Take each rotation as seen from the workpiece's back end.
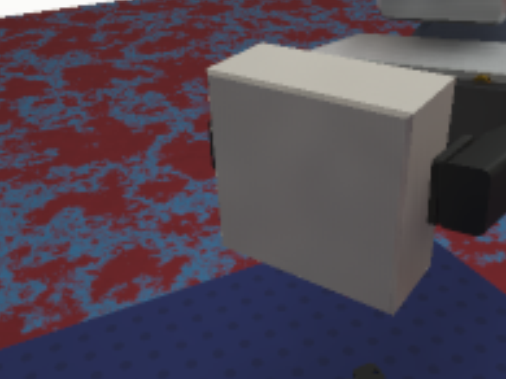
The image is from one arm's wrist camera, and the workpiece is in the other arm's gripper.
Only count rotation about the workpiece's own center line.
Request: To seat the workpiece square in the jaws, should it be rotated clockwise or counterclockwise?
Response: clockwise
